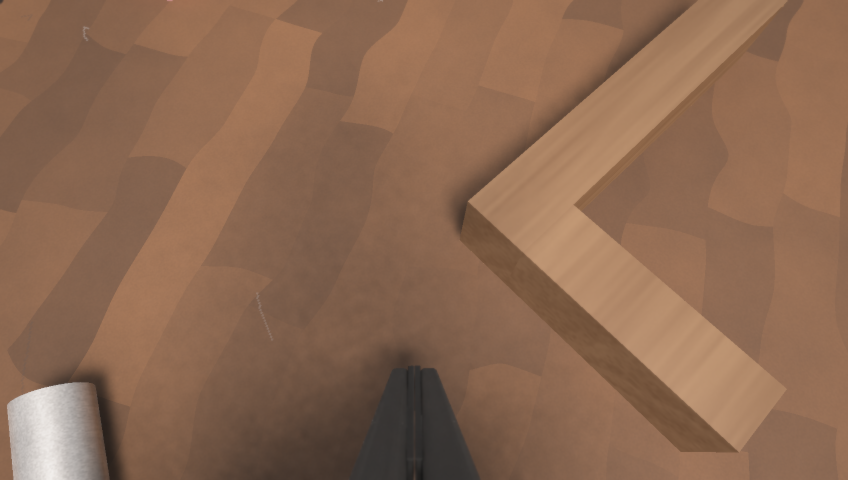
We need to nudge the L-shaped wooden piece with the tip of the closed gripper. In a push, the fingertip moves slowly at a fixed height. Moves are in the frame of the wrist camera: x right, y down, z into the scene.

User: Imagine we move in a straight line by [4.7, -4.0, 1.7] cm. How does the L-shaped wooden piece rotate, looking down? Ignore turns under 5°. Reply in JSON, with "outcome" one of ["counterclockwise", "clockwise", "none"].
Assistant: {"outcome": "none"}
